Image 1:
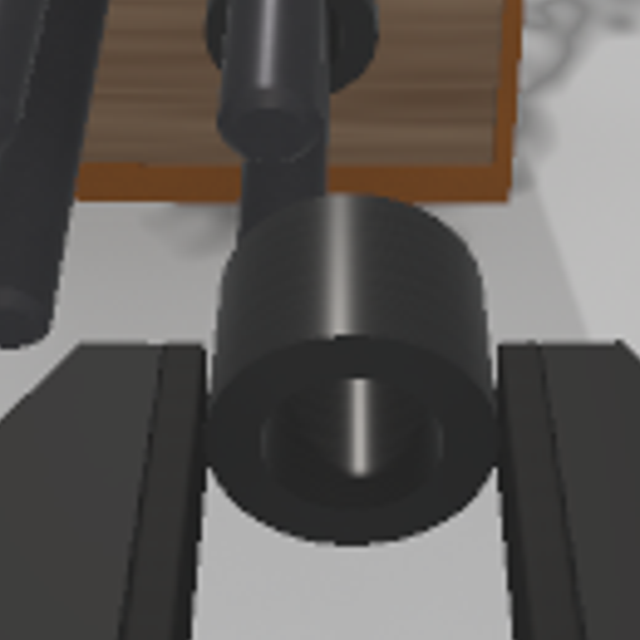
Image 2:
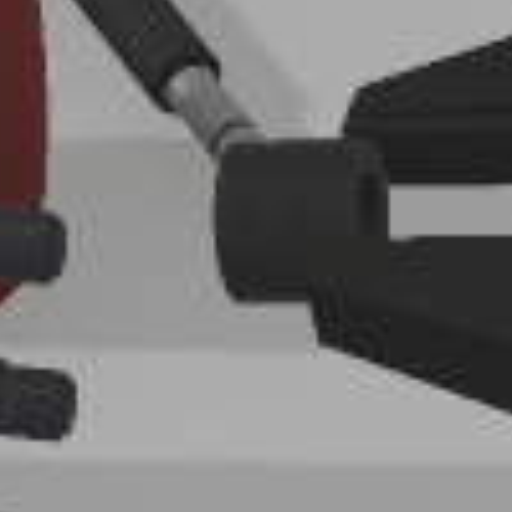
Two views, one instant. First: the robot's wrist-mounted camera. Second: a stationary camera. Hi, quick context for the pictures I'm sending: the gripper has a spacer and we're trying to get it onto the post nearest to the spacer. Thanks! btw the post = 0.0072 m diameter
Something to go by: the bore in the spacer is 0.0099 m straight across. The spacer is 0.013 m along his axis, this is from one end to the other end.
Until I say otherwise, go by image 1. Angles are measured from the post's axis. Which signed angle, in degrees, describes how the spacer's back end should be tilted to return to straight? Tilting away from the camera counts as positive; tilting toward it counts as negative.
+10°

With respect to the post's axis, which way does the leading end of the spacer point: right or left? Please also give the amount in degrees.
0°

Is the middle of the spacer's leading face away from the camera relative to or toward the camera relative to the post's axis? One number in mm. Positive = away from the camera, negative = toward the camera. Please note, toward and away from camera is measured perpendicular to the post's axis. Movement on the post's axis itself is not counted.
-1.3

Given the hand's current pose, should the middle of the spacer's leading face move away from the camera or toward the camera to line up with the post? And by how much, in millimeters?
away, 1.3 mm
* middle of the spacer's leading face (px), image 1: (351, 298)
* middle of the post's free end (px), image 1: (268, 135)
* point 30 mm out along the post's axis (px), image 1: (248, 495)
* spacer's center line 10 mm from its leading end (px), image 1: (351, 405)
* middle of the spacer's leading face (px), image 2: (235, 222)
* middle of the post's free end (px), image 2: (61, 250)
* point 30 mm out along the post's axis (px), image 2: (369, 286)
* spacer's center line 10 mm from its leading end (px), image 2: (335, 220)
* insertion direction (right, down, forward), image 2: [-0.99, -0.12, 0.05]
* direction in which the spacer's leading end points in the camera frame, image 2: [-0.98, 0.02, 0.17]
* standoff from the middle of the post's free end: 15.9 mm
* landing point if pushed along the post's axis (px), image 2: (74, 203)
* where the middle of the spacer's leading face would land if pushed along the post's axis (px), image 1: (352, 123)
